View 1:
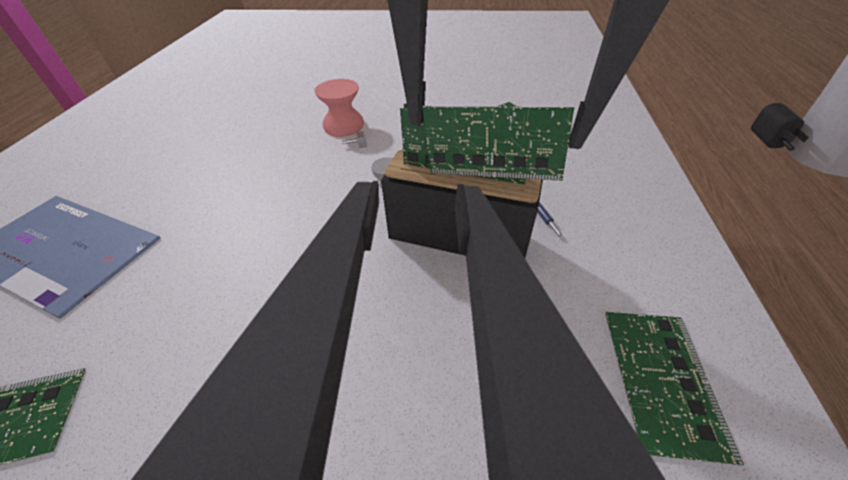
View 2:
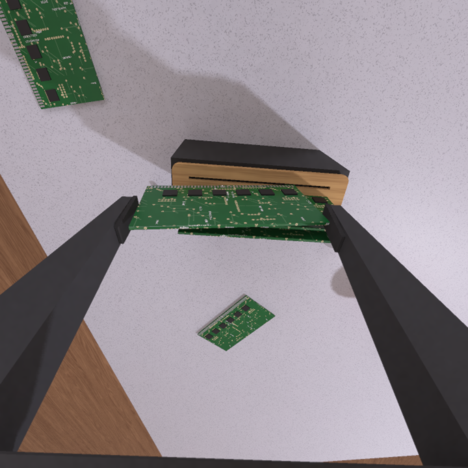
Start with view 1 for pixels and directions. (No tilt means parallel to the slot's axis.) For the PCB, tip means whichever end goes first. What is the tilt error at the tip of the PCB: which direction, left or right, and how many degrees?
Right, 6°
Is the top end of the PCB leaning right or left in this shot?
Left.
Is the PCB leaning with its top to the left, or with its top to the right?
Top to the left
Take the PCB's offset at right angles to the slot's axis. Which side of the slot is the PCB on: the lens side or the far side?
the lens side
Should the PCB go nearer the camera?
No
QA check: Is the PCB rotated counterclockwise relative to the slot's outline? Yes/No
Yes
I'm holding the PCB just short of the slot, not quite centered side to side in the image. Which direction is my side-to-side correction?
Leftward.
